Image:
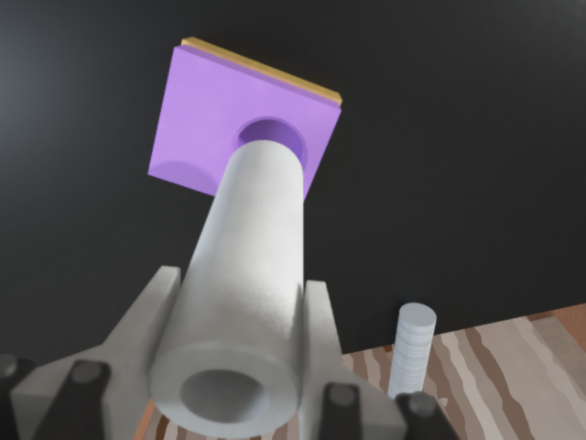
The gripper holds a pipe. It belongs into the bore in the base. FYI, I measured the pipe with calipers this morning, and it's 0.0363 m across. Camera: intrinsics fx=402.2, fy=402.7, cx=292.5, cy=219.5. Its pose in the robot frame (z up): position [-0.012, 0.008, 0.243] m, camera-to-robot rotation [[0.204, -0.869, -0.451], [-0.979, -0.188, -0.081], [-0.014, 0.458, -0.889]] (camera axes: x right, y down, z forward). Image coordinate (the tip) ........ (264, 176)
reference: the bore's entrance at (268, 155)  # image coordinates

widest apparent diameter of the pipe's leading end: 77 px
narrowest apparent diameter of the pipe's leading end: 68 px
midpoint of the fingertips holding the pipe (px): (241, 305)
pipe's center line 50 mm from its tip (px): (253, 237)
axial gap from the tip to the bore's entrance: 23.1 mm
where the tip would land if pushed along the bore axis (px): (268, 160)
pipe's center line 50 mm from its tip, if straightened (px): (254, 226)
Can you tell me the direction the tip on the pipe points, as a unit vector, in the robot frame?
[0.09, 0.01, -1.00]
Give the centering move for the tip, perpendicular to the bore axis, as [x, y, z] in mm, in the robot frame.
[2.7, 0.1, 0.0]
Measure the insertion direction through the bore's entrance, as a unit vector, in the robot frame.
[0.00, 0.00, -1.00]
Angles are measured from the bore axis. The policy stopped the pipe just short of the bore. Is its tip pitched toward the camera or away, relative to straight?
Its tip is pitched toward the camera.
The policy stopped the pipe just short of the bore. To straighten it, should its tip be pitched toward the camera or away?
Its tip should be pitched away from the camera.
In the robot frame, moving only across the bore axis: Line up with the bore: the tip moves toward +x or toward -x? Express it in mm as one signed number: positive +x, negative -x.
2.7
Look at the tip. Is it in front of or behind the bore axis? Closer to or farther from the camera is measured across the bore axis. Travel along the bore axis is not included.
behind
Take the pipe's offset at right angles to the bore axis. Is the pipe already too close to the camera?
No
